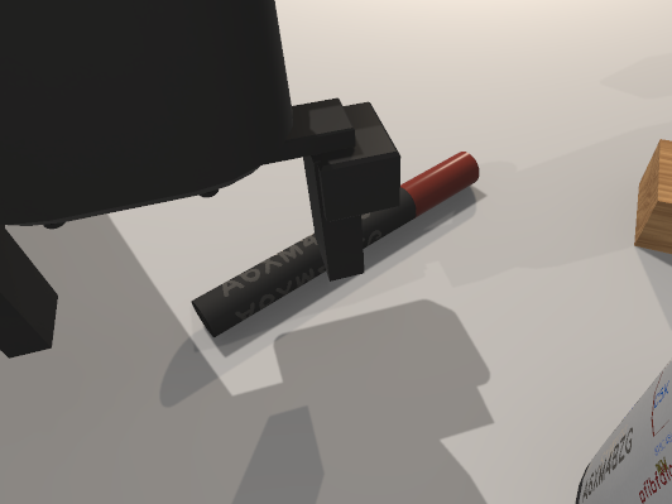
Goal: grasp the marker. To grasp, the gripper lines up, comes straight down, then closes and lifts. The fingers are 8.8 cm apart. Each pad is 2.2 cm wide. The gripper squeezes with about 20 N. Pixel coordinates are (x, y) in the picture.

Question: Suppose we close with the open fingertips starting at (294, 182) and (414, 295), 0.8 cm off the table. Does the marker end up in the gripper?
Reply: Yes
